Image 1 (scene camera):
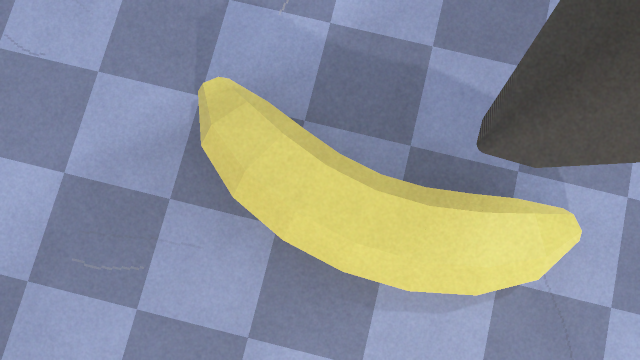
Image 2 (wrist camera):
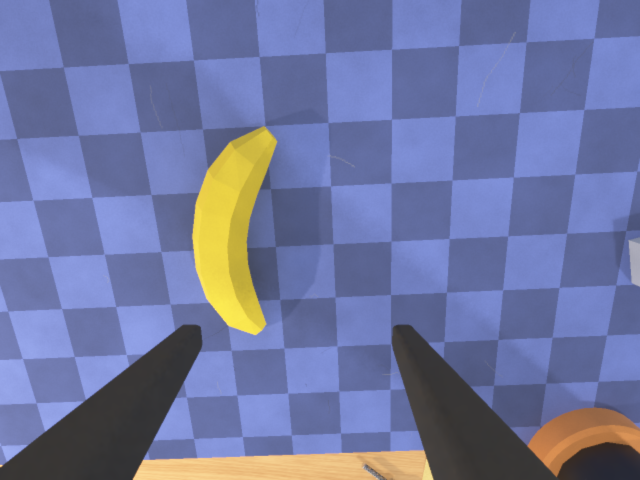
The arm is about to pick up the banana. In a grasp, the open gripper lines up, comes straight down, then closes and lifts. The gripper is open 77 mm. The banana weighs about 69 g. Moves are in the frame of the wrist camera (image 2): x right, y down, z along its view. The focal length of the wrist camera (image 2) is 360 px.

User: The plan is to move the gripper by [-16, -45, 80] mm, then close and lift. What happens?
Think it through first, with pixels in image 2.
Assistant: Open fingertips: [217, 229] and [340, 229]
Their height above the table: 7 mm
Way in: a finger hits the banana at [198, 243].
Answer: A finger hits the banana on the way in.
